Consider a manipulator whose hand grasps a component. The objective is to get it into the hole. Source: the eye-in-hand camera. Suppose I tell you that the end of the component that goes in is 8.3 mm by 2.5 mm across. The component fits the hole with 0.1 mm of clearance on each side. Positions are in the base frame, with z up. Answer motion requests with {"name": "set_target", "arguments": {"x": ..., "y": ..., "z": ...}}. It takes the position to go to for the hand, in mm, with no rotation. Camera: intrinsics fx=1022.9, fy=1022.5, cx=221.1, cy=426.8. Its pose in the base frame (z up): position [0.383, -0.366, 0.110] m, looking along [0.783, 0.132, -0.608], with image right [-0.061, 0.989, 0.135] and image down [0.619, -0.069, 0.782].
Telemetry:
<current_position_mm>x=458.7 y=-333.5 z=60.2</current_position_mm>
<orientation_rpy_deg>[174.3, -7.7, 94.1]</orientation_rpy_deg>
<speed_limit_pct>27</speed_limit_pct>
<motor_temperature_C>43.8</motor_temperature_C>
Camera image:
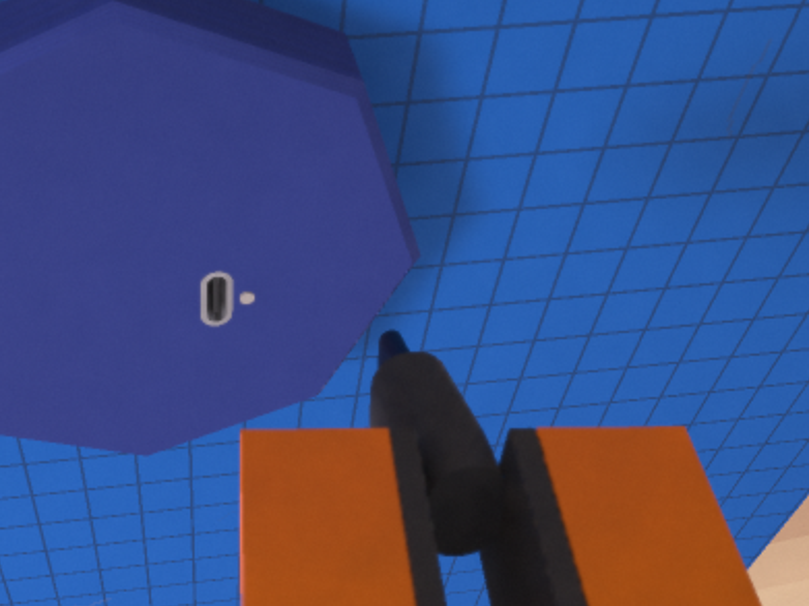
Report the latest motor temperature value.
43.8 C
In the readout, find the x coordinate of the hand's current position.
458.7 mm
